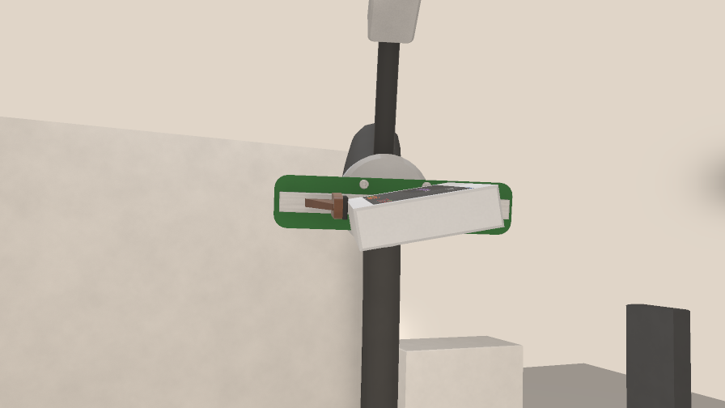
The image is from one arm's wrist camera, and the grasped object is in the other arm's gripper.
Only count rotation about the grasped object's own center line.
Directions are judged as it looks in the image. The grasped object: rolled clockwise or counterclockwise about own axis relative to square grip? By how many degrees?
counterclockwise, 11°
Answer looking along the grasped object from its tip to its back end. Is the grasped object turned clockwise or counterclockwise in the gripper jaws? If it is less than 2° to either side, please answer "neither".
counterclockwise
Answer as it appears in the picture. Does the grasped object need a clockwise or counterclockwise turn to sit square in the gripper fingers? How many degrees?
clockwise, 11°
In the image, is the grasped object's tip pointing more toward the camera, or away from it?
toward
